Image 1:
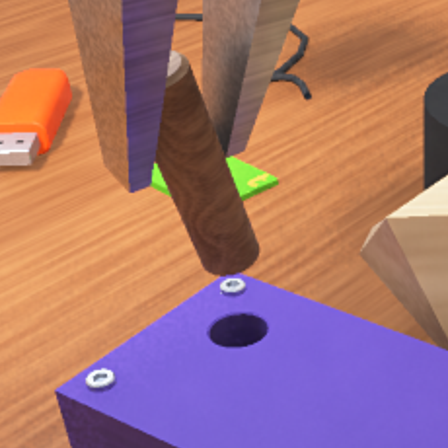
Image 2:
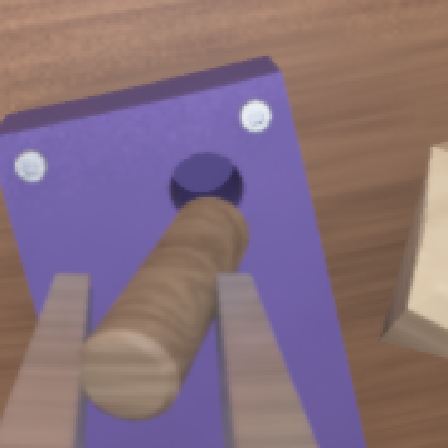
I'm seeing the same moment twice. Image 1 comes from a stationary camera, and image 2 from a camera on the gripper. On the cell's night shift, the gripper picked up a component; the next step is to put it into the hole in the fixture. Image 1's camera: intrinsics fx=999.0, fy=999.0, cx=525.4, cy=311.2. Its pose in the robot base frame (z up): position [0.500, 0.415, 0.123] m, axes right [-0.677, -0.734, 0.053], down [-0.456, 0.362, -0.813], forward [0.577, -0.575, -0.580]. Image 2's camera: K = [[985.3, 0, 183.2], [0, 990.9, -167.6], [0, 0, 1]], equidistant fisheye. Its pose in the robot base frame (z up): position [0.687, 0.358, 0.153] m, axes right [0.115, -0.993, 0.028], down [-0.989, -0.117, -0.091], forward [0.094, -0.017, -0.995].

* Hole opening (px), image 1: [238, 329]
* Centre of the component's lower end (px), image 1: [232, 258]
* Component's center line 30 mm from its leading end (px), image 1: [178, 129]
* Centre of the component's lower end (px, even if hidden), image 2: [212, 231]
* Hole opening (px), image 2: [206, 189]
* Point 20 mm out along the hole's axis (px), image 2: [214, 228]
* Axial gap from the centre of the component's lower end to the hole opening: 16.9 mm
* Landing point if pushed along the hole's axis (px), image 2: [206, 197]
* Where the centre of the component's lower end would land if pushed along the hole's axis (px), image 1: [242, 332]
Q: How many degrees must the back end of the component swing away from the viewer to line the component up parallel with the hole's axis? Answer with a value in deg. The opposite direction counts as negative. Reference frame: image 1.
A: 11
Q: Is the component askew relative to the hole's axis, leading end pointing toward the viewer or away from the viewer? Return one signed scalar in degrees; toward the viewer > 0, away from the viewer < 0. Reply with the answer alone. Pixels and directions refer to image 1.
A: -11
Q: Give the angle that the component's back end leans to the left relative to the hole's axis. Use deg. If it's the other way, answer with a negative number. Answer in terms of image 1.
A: 11
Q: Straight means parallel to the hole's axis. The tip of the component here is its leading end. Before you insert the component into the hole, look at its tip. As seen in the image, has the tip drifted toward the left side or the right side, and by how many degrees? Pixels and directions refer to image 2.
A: The right side, 15 degrees
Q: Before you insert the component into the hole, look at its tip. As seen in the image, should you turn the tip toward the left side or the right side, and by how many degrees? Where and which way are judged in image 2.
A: The left side, 15 degrees
